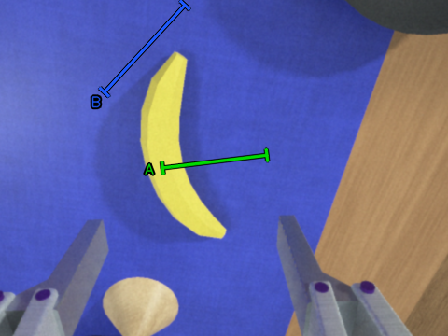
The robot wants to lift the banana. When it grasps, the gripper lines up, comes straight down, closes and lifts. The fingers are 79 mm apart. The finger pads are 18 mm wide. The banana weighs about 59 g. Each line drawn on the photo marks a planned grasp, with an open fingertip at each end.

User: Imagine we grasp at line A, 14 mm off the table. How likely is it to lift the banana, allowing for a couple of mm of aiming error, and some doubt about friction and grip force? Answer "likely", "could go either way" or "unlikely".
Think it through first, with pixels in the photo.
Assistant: Open fingertips: [162, 167] and [266, 155]
Way in: a finger hits the banana at [153, 175].
Answer: unlikely
